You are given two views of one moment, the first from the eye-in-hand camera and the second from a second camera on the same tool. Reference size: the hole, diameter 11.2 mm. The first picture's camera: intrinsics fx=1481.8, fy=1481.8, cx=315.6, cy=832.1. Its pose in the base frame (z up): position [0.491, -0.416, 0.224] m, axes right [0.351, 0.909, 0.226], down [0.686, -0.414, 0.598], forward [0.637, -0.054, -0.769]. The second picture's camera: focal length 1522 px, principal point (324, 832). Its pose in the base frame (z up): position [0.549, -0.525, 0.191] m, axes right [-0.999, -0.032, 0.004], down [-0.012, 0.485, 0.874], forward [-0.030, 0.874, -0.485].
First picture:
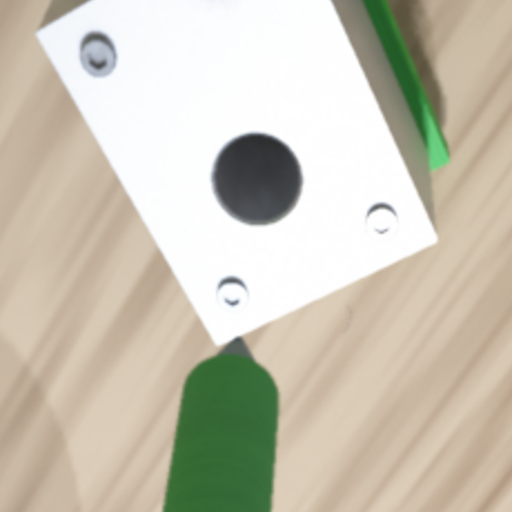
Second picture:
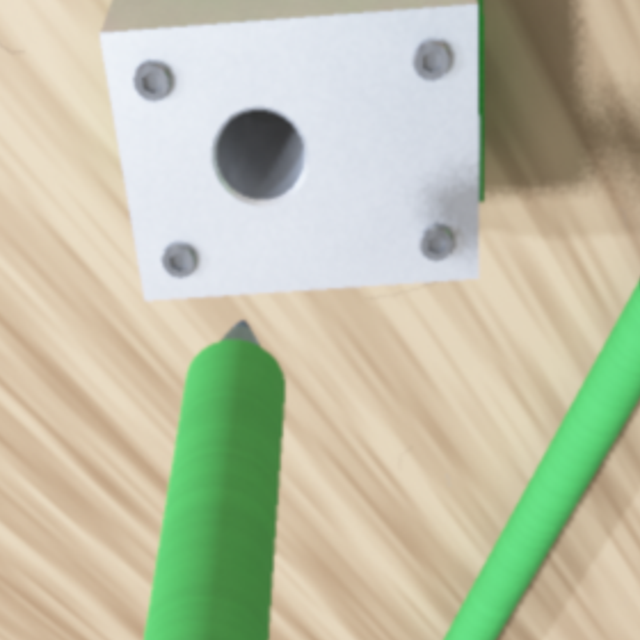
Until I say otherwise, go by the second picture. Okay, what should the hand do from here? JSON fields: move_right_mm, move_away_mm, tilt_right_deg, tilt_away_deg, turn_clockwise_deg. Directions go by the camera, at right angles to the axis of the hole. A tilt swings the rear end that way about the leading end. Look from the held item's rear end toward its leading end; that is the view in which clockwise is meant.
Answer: {"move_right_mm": -0.3, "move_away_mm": 0.0, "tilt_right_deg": 0, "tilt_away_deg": 0, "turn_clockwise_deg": 0}
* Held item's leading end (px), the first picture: (237, 339)
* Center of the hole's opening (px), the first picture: (257, 180)
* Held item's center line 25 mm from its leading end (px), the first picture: (223, 462)
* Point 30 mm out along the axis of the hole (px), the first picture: (244, 284)
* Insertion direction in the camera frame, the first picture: [0.02, -0.71, 0.71]
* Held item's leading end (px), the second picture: (242, 323)
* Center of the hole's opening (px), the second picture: (260, 157)
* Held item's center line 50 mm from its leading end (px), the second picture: (209, 613)
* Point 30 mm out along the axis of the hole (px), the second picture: (247, 264)
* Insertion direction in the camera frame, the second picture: [0.02, -0.71, 0.70]
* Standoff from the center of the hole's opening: 43.8 mm
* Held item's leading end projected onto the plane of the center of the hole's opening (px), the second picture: (262, 158)
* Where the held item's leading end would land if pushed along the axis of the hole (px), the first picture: (256, 178)
